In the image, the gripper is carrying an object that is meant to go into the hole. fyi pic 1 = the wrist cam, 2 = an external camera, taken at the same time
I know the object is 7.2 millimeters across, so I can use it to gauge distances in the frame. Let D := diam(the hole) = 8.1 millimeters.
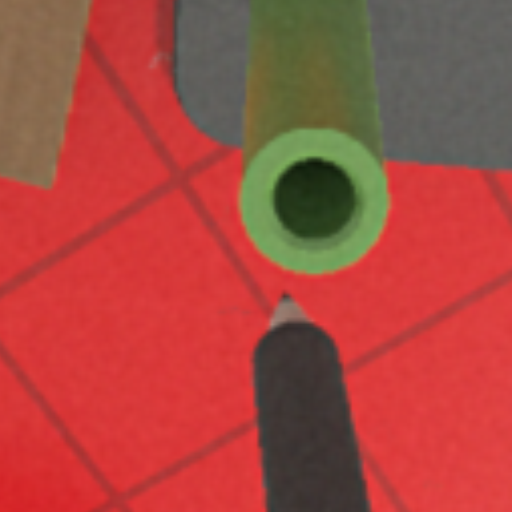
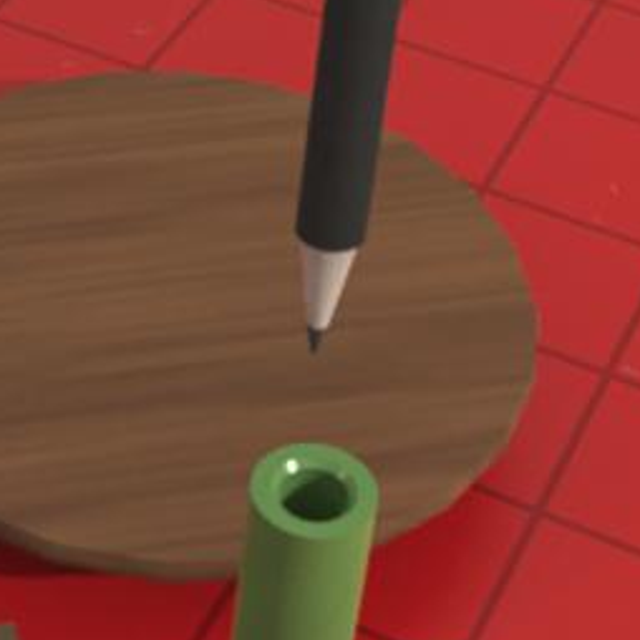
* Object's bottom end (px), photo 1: (285, 296)
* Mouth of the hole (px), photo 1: (314, 202)
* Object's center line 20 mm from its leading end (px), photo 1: (299, 385)
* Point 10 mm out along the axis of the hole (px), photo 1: (315, 243)
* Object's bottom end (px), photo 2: (313, 352)
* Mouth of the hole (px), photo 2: (314, 489)
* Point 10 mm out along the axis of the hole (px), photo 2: (323, 427)
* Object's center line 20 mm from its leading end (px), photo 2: (335, 194)
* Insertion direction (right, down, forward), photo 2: [-0.04, 0.77, 0.64]
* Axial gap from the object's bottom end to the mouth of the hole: 22.3 mm
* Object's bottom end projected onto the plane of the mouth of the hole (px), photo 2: (293, 497)
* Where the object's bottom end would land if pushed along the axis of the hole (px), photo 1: (285, 200)
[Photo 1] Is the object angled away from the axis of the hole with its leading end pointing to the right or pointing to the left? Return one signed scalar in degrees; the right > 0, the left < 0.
-3
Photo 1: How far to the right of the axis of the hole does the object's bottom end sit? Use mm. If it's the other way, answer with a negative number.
-2.7
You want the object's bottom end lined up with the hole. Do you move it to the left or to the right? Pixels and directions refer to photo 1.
Right
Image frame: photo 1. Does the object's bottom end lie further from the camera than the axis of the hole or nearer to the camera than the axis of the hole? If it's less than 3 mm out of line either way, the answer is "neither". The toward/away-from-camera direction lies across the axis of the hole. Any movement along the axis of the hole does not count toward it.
neither
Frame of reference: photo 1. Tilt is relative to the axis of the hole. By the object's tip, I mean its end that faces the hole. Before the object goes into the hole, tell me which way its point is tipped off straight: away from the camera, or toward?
Away
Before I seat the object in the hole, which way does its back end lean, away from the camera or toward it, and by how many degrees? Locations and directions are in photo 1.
Toward the camera, by 4 degrees.
